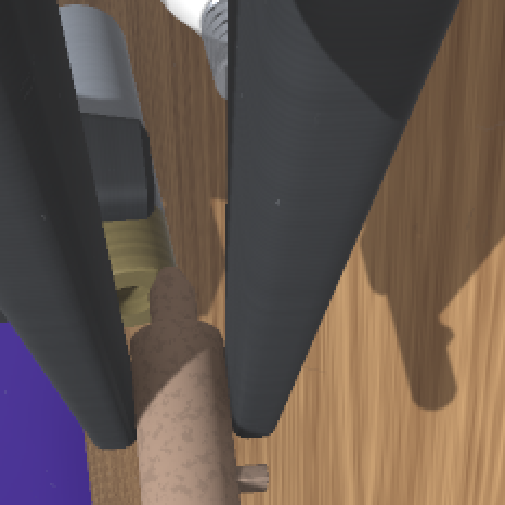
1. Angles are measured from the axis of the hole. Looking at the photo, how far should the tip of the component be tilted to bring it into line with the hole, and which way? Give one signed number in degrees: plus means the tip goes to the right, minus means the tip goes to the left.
-7°

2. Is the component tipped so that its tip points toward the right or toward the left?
Its tip points toward the right.

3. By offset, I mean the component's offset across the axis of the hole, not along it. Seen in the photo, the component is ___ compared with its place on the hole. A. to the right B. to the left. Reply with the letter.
A

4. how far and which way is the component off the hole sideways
6 mm right

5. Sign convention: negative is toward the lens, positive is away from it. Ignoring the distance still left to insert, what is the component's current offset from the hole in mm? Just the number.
-6

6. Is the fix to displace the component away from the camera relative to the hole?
Yes
